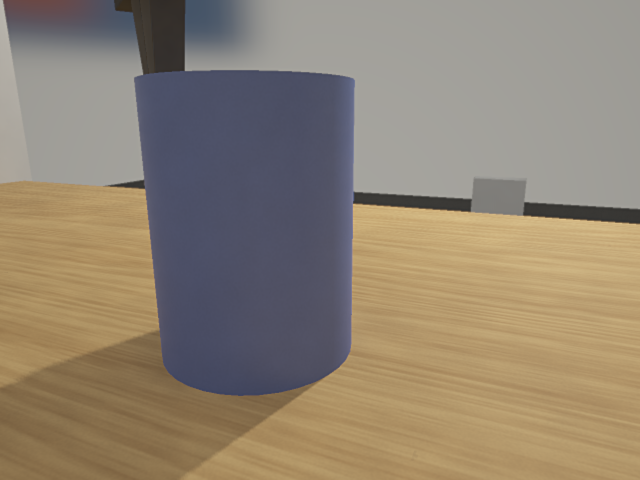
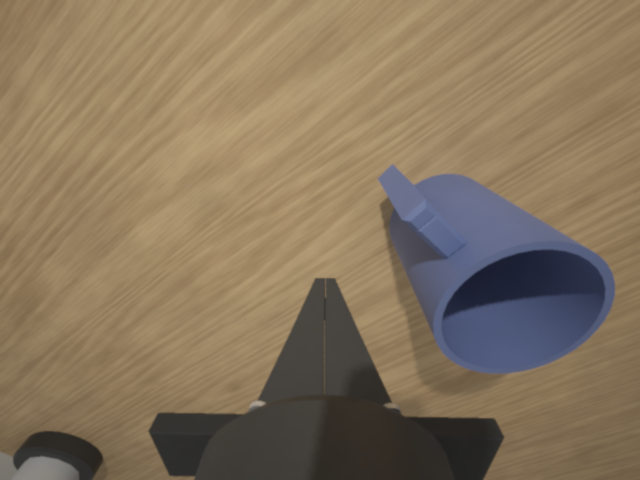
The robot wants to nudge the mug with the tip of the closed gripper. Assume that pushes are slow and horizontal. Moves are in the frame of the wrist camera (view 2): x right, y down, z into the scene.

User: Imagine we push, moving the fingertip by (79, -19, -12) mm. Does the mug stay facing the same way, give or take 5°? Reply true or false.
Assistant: false

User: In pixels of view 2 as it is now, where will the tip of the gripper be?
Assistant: (480, 252)

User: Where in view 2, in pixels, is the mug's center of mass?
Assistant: (458, 246)

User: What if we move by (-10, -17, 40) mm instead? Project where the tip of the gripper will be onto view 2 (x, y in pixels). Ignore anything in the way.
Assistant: (309, 252)

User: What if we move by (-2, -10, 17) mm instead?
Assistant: (322, 264)

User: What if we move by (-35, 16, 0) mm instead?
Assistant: (262, 314)

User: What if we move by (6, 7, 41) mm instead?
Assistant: (332, 287)
